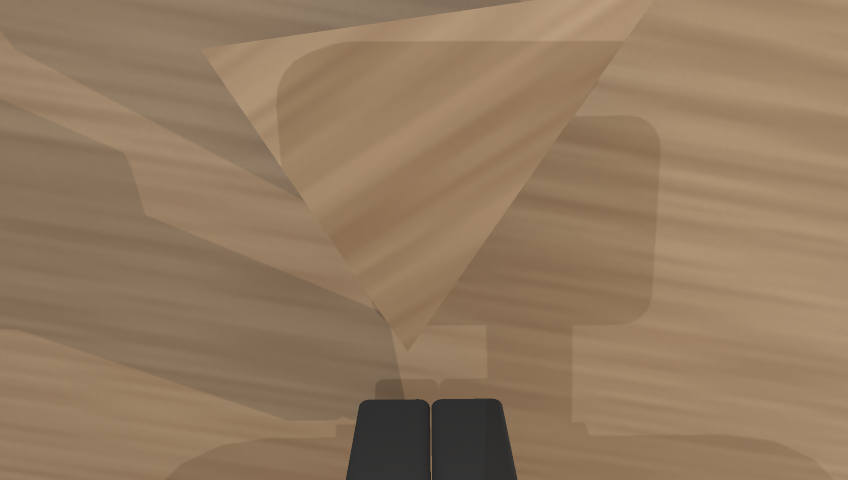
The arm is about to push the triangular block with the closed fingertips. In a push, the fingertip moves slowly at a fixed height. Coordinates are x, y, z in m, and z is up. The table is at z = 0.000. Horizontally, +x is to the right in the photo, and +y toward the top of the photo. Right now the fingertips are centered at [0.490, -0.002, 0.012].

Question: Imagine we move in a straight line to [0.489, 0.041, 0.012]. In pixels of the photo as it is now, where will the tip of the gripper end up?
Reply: [427, 196]

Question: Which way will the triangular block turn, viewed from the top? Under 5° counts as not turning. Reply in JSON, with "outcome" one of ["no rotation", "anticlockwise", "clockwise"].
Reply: {"outcome": "clockwise"}
